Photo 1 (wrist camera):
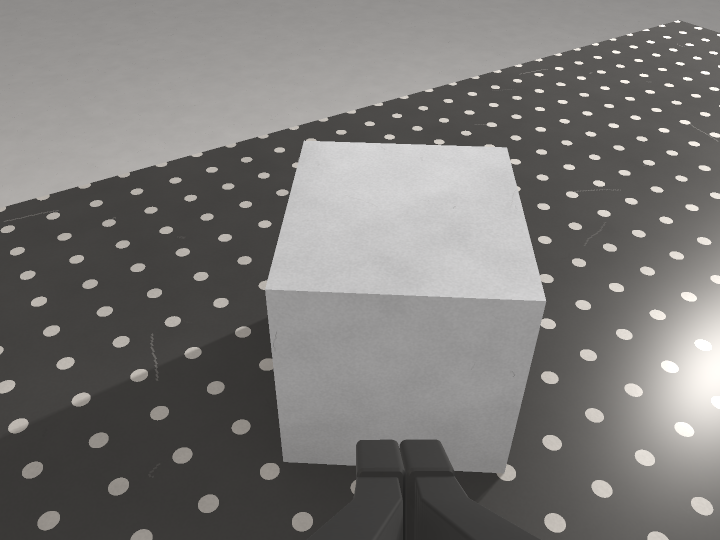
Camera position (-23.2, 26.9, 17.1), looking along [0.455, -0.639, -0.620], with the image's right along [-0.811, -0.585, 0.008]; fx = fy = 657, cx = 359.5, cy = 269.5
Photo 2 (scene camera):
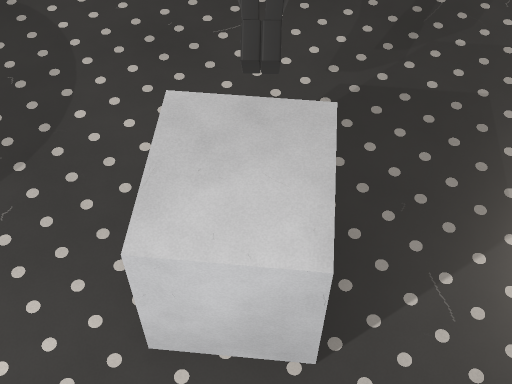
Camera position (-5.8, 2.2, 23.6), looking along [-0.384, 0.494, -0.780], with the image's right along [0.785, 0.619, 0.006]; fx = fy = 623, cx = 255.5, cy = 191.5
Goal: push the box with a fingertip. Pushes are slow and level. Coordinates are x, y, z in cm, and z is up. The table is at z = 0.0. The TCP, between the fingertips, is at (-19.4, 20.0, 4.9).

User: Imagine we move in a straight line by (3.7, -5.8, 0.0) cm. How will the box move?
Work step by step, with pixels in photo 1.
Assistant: The push goes from (398, 497) to (401, 288).
In photo 1, it goes mostly up.
The center of mass is at (399, 298). Projected to the push's height, it's at (401, 263).
The push's line passes through the center of mass.
Pushing up, through the center of mass, slides it with almost no turn.
Answer: It slides along with almost no turn.
